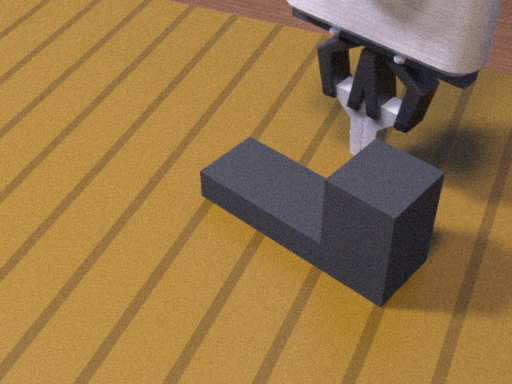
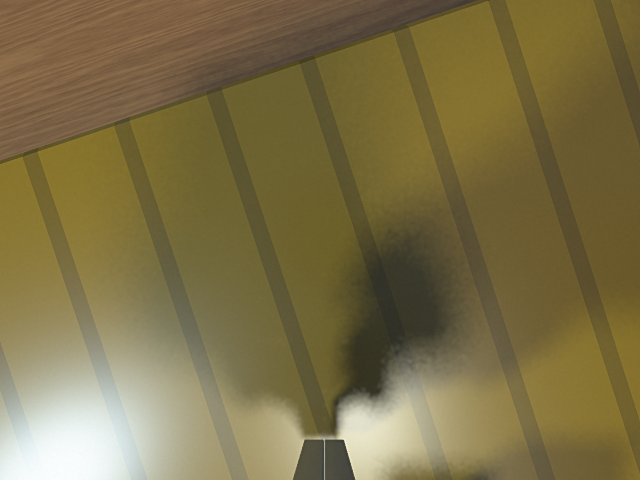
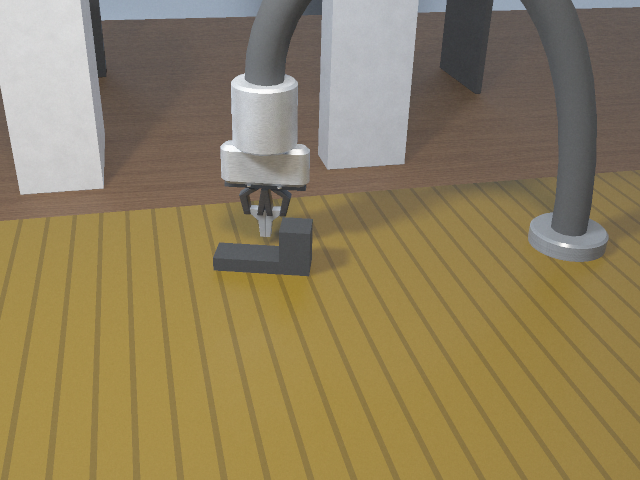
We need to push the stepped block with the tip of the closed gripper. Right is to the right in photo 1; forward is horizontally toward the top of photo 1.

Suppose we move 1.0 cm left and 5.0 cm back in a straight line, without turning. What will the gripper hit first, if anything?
The stepped block
